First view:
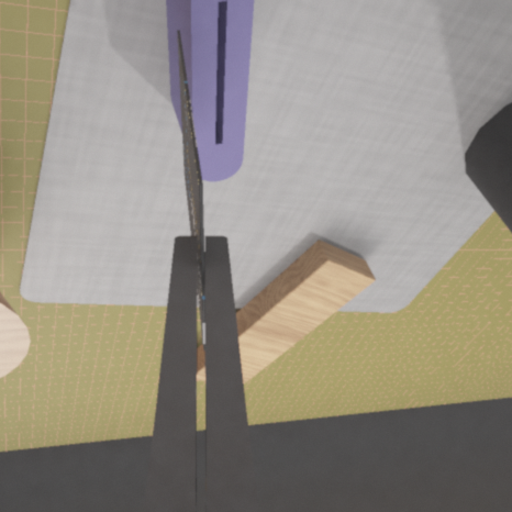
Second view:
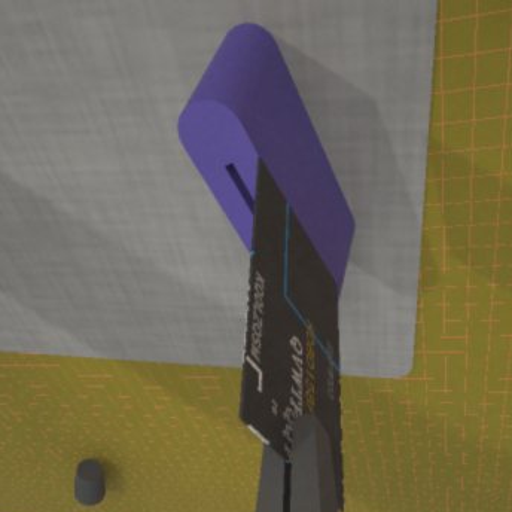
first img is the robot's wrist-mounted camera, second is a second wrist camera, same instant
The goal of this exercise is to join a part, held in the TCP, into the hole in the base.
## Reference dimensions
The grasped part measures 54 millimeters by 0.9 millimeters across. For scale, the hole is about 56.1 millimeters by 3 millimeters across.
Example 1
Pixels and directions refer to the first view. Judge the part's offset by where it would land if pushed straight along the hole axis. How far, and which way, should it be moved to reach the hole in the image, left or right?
16.1 mm right
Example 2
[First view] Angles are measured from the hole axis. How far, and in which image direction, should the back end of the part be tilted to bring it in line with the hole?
5° to the right
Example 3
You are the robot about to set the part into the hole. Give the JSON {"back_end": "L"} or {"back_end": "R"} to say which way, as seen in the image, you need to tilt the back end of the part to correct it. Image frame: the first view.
{"back_end": "R"}
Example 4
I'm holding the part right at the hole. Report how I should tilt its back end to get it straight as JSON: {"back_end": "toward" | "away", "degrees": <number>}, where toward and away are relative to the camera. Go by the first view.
{"back_end": "away", "degrees": 10}
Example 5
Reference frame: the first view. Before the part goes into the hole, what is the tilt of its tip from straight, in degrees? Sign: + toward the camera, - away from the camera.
-10°
